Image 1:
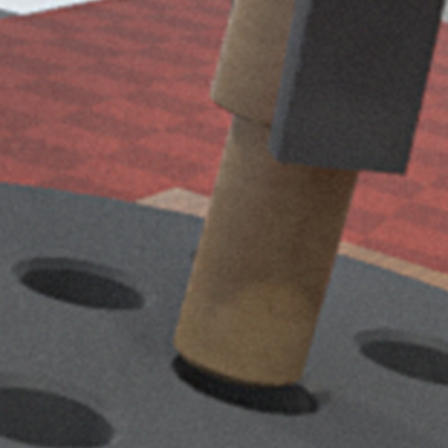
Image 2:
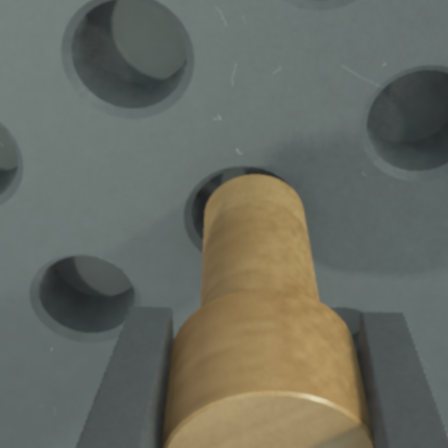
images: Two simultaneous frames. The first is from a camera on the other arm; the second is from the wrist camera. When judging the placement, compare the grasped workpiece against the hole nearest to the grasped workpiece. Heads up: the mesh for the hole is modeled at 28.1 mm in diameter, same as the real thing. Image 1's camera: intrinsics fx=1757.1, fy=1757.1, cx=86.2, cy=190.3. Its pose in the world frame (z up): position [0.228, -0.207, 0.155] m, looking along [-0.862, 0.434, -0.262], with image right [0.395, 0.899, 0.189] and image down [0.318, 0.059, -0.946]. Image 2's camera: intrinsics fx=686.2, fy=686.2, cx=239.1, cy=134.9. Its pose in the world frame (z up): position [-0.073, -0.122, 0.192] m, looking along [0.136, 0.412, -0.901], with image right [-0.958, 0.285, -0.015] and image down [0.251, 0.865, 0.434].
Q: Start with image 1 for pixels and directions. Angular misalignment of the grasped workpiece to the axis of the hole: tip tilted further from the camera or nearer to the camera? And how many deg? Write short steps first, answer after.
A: Tip at x=235, y=364
30 mm back along its center line: x=275, y=221
If it were straight, that would be at x=268, y=221
The difference has a component of 1.8 px further from the camera
At about 1.34 px/mm, that's 1.8 / 1.34 = 1.3 mm
Its tail end leans asin(1.3 / 30) = 2° that way, so its tip points nearer to the camera
=> Nearer, 2 deg
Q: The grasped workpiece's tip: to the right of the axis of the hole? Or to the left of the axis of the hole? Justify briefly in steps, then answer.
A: Tip at x=235, y=364, hole at x=251, y=380
Gap along the axis ≈ 1.7 mm
Pushed straight in, it lands at x=233, y=373
Its miss has a component of 18.6 px to the left
Scale that way ≈ 5.13 px/mm
Offset = 18.6 / 5.13 = 3.6 mm
=> Left
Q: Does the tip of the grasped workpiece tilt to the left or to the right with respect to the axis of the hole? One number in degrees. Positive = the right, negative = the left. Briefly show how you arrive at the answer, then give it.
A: Tip at x=235, y=364
30 mm back along its center line: x=275, y=221
If it were straight, that would be at x=268, y=221
The difference has a component of 6.2 px to the right
At about 5.23 px/mm, that's 6.2 / 5.23 = 1.2 mm
Its tail end leans asin(1.2 / 30) = 2° that way, so its tip points to the left
=> -2
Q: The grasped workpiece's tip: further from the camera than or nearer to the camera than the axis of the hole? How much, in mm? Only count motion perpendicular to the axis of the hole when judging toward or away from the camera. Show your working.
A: Image 1: tip at x=235, y=364, hole at x=251, y=380
Image 2: tip at x=254, y=213, hole at x=243, y=218
Let g be the gap along the axis, d the offset away from image 1's camera, and s the offset to the right in image 1
s ≈ -3.6 mm
In image 1 it looks 2.3 mm out along the axis: 0.94 g + 0.34 d = 2.3
In image 2 it looks 2.8 mm across the axis (right is positive): 0.96 d - 0.27 s = 2.8
Solving: g = 1.8 mm, d = 1.9 mm
=> Further, 1.9 mm
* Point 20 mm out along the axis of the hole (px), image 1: x=273, y=285
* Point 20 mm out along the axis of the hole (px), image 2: x=242, y=263
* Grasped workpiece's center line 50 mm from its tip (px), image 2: x=262, y=357
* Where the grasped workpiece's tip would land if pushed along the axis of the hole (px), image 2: x=254, y=209
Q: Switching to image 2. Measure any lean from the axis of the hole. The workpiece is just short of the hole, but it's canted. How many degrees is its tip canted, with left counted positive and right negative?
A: +2°
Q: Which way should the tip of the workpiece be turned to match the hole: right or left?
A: Right
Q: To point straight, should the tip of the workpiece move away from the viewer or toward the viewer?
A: away
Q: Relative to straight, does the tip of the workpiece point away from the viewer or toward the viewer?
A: toward
